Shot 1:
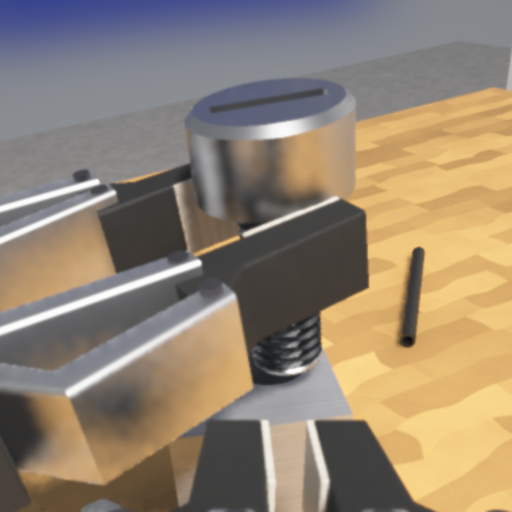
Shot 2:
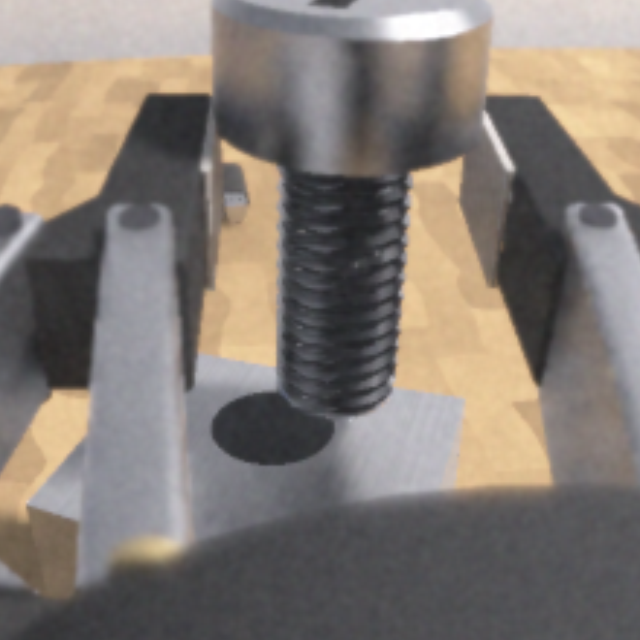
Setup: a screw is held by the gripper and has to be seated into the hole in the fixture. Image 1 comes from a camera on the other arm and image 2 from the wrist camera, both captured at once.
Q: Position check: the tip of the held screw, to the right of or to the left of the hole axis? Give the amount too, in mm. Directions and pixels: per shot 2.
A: 10.4 mm right

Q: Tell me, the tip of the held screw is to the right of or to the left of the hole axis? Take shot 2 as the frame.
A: right

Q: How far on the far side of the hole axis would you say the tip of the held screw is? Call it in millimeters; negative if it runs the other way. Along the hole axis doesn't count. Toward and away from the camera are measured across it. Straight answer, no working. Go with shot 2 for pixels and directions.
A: 0.5

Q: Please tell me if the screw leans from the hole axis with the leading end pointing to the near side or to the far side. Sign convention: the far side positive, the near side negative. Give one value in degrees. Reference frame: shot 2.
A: 3

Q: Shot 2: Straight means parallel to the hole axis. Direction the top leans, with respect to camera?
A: Toward the camera.

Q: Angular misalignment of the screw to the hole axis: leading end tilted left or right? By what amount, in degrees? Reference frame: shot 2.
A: 2 degrees left

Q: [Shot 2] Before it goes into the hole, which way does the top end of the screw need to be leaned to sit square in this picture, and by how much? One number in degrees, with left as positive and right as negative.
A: 2°

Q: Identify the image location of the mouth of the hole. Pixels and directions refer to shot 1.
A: (270, 366)

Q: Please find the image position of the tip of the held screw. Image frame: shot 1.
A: (287, 356)

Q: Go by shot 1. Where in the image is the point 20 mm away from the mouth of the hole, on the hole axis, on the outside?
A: (267, 304)

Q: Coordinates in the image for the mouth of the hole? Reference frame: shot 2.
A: (272, 426)

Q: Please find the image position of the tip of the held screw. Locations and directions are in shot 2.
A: (335, 385)

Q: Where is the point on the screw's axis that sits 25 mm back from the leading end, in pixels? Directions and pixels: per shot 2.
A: (341, 254)

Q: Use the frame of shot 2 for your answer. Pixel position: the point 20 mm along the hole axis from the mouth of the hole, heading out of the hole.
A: (270, 326)

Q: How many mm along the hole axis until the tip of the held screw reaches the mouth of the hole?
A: 8.1 mm

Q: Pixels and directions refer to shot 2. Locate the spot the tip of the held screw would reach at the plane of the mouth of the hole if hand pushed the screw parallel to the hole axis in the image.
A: (334, 424)

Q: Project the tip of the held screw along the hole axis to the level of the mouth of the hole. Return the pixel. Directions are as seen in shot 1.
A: (288, 381)

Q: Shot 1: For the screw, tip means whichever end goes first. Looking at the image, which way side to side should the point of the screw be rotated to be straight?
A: Left

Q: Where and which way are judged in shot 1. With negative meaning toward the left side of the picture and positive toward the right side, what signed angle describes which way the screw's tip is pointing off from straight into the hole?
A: +2°

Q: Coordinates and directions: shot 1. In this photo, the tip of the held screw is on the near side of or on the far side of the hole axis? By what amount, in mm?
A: 9.1 mm to the near side

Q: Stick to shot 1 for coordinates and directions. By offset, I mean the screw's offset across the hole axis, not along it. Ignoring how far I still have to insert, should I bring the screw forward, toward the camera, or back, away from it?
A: I should bring it back.
